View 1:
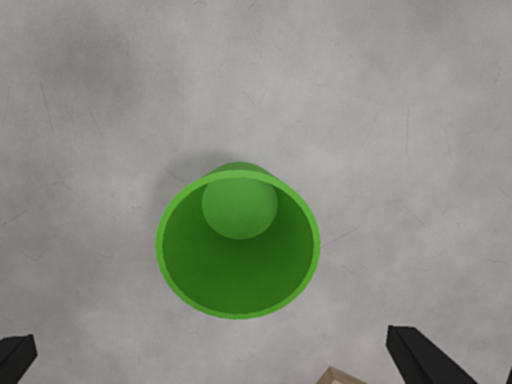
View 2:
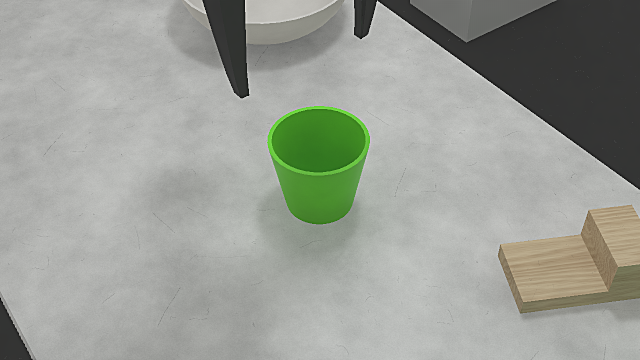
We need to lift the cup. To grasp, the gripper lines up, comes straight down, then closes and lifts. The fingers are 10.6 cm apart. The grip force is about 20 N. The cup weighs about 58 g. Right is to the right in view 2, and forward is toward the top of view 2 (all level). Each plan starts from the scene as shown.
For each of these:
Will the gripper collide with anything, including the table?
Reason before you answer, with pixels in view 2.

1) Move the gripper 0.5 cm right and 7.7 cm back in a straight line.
Path of the gripper's tip: (303, 64) to (309, 132)
Height above the table: 14.6 cm to 14.6 cm
Nothing is in the way.
Answer: No.

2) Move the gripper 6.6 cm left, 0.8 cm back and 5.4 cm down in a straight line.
Path of the gripper's tip: (303, 64) to (222, 125)
Height above the table: 14.6 cm to 9.2 cm
Nothing is in the way.
Answer: No.
